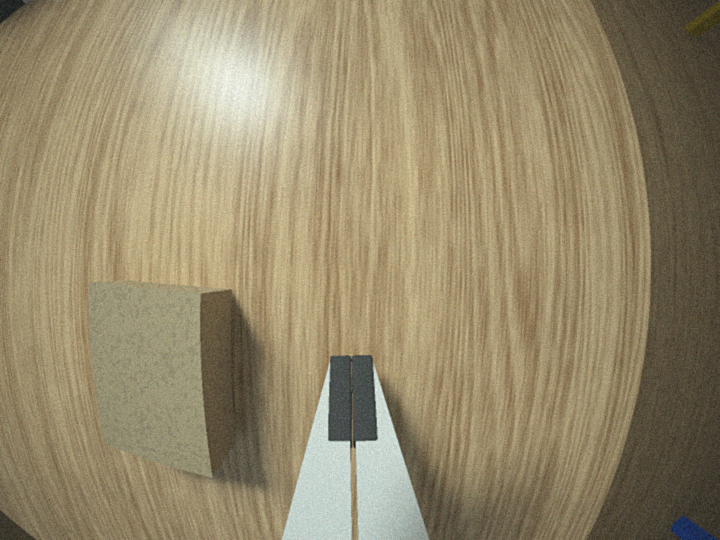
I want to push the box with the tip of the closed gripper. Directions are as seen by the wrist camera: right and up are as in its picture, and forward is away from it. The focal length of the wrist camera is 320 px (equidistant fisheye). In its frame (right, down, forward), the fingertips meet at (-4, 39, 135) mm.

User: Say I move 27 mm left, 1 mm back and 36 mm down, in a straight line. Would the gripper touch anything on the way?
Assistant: No
